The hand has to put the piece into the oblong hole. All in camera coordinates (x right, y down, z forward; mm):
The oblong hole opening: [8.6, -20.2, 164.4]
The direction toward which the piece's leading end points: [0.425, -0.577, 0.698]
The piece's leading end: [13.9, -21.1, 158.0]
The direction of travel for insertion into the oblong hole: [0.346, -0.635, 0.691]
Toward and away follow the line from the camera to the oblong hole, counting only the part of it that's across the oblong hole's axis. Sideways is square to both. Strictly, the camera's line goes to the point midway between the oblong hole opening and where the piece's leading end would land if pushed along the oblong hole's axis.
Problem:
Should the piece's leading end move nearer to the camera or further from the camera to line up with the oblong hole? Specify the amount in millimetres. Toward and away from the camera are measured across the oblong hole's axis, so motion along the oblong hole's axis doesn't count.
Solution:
Further, 6.9 mm
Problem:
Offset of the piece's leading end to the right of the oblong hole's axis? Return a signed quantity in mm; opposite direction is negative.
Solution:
4.2
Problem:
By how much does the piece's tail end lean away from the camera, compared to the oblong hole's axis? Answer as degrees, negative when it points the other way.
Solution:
-1
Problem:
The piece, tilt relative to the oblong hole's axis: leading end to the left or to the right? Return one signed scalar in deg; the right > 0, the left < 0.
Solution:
6
